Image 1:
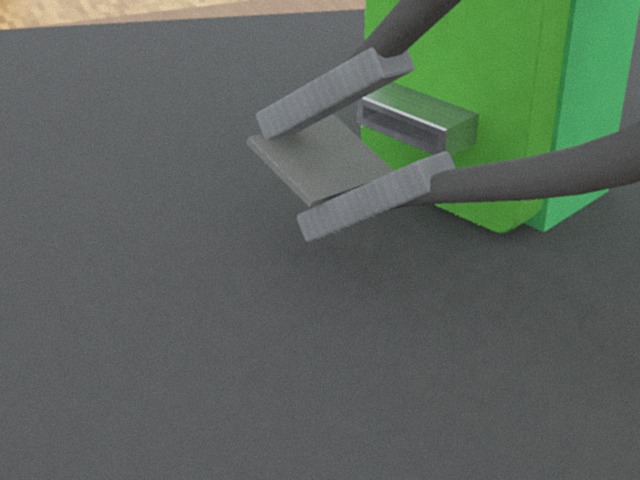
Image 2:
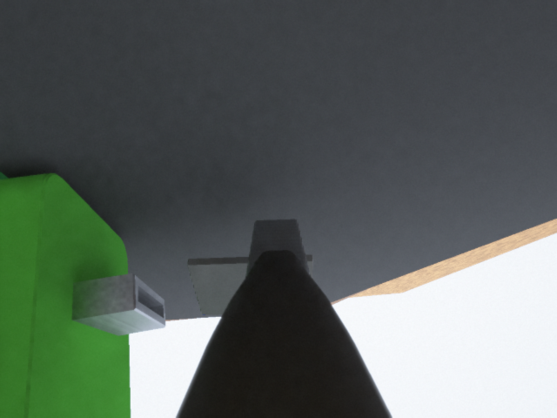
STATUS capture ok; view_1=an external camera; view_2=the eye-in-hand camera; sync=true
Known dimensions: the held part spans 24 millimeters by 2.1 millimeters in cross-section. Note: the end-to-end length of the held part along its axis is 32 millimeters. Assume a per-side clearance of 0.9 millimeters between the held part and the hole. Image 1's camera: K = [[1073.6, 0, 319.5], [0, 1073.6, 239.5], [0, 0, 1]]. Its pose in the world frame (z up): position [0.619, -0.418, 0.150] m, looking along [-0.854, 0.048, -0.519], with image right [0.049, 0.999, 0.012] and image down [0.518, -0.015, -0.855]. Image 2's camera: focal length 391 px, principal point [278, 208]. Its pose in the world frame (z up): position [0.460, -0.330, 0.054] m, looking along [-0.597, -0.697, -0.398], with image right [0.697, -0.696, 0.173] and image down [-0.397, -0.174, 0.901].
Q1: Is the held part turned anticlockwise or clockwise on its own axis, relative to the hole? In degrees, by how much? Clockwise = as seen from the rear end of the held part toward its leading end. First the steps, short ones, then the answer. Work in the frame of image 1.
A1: Across its leading end, its midline runs from [332, 117] to [394, 175]
Matched to the hole, that would run from [328, 132] to [400, 160]
So it's rolled about 22° clockwise
So: Clockwise, 22°
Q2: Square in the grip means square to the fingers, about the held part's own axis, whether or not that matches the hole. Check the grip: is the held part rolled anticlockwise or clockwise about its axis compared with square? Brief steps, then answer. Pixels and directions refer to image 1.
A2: Across its leading end, its midline runs from [332, 117] to [394, 175]
Square in the fingers, that would run from [346, 102] to [380, 189]
So it's rolled about 30° anticlockwise
So: Anticlockwise
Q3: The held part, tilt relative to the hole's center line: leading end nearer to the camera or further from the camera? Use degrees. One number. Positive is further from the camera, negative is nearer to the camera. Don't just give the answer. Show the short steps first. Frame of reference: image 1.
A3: If it were straight, the held part would be seen about 48° from end-on
It's seen about 41° from end-on
Its rear end leans 48 - 41 = 7° nearer to the camera, so its leading end points further from the camera
So: 7
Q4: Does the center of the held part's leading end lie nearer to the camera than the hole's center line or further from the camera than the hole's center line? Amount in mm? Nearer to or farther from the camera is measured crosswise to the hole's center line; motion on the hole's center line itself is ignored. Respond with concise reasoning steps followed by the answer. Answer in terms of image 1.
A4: Image 1: leading end at [363, 146], hole at [399, 126]
Image 2: leading end at [195, 288], hole at [152, 303]
Let g be the gap along the axis, d the offset away from image 1's camera, and s the offset downward in image 1
s ≈ 0.7 mm
In image 1 it looks 10.4 mm out along the axis: 0.71 g + 0.7 d = 10.4
In image 2 it looks 11.6 mm out along the axis: 0.97 g + 0.21 d - 0.09 s = 11.6
Solving: g = 11.3 mm, d = 3.4 mm
So: Further, 3.4 mm
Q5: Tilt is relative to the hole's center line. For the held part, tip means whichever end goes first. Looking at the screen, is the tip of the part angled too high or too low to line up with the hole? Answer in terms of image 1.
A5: Too low
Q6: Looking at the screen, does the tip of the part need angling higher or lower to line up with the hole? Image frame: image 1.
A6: Higher
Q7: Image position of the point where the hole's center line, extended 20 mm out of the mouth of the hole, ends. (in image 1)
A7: [347, 150]
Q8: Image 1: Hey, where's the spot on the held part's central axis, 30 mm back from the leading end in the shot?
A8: [284, 170]
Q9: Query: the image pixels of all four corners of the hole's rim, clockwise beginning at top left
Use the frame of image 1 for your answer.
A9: [362, 105], [438, 135], [437, 149], [362, 118]
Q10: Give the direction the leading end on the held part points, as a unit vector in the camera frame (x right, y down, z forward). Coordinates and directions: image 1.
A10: [0.66, -0.26, 0.71]
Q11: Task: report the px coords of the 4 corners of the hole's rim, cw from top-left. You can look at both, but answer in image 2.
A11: [137, 285], [163, 305], [163, 318], [138, 301]
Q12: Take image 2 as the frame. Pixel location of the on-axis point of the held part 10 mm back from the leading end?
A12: [231, 287]
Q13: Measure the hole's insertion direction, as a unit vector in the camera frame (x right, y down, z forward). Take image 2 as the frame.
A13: [-0.98, 0.14, -0.10]
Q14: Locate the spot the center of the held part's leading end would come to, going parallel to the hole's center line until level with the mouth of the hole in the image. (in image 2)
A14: [154, 295]
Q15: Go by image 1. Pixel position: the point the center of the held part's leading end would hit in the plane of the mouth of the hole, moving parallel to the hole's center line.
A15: [391, 132]
